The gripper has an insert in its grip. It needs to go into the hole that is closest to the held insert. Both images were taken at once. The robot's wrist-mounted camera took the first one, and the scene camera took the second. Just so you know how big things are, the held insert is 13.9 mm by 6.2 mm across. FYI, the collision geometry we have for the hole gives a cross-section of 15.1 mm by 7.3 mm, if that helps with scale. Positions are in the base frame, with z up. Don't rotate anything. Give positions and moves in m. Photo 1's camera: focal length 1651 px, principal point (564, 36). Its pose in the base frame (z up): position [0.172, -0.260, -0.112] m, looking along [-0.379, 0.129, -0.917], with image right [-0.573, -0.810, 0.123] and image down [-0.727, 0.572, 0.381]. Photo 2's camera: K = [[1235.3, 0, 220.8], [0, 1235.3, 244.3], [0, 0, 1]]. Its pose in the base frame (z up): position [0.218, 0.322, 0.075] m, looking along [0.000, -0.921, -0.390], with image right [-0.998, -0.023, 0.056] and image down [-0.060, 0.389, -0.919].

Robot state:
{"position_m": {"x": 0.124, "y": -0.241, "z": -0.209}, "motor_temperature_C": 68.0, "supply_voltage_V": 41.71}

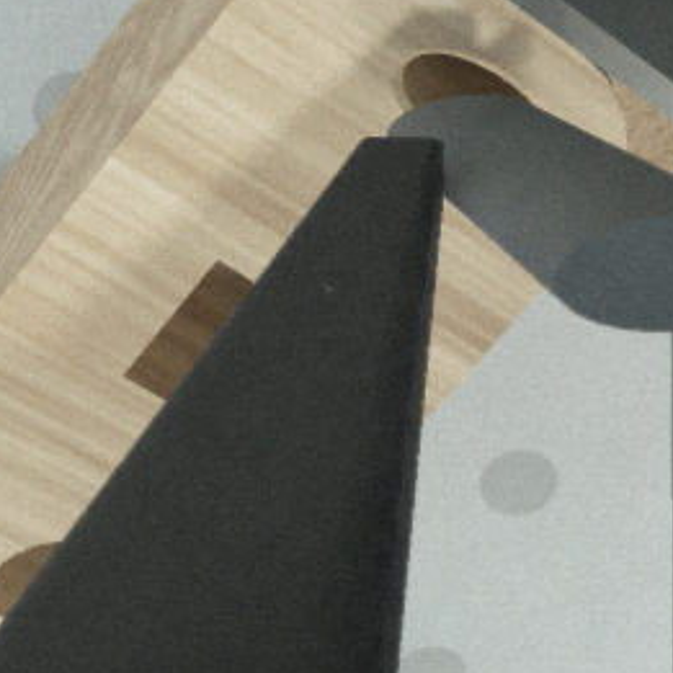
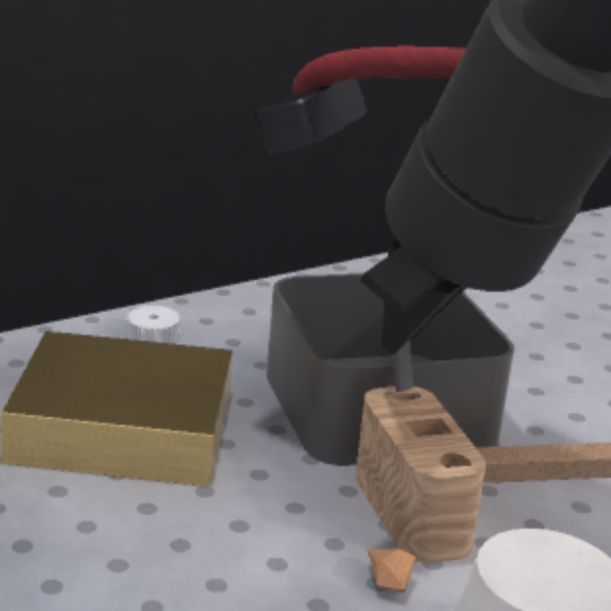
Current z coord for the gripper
-0.209
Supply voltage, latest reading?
41.71 V
